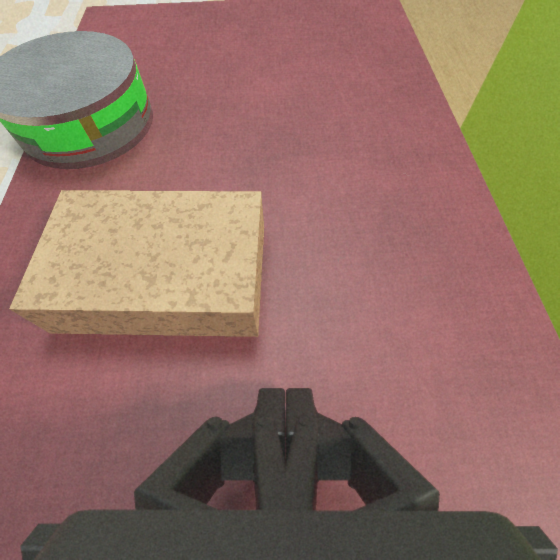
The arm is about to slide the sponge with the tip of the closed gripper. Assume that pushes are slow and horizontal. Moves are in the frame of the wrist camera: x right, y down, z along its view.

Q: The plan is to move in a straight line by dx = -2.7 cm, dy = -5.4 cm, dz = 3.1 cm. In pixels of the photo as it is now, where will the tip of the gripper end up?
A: (227, 267)

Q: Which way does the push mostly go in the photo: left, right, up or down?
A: up

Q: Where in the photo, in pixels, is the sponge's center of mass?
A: (156, 261)

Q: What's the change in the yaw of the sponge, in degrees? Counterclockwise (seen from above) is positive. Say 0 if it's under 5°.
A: 27
